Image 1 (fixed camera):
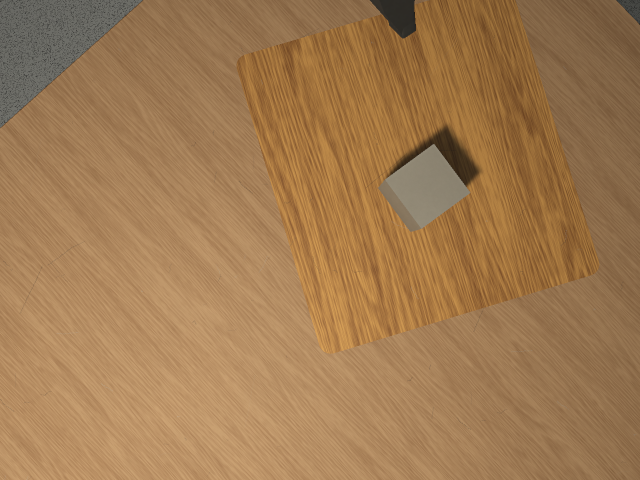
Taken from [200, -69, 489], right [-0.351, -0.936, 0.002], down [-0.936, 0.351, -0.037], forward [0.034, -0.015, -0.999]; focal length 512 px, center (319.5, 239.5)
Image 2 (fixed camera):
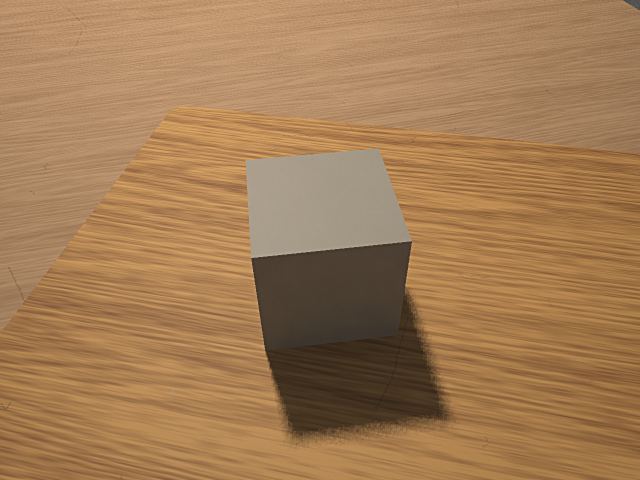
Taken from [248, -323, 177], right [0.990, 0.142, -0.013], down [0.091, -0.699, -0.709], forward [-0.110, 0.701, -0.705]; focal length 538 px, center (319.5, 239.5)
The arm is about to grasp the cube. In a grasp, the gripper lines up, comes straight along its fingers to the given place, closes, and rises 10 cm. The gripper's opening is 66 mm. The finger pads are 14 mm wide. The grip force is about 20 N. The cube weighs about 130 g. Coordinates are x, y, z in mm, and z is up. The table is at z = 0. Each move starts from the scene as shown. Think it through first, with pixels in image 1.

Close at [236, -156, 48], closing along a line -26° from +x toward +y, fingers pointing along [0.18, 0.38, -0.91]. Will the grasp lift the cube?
Open fingertips: [395, 222] and [401, 146]
Their height above the table: 48 mm
Way in: clear.
The fingers overlap it by 8 mm from their tips.
They meet a corner or a slope.
That's too steep for friction to hold.
Answer: No.

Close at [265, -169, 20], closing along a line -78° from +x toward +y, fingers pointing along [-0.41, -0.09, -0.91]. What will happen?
Open fingertips: [366, 173] and [426, 135]
Their height above the table: 20 mm
Way in: clear.
Between the pads: nothing. They close 7 mm to the side of it.
Answer: The fingers miss it, and close on air.

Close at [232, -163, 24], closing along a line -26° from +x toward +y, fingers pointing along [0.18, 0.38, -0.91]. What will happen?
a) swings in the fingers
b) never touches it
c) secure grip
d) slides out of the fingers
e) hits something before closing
Open fingertips: [400, 226] and [406, 154]
Their height above the table: 24 mm
Way in: a finger hits the cube at [437, 148].
Answer: e

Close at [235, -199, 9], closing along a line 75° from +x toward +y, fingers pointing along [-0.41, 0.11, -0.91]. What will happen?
Open fingertips: [400, 178] and [470, 171]
Their height above the table: 9 mm
Way in: a finger hits the cube at [405, 165].
Answer: A finger hits the cube on the way in.
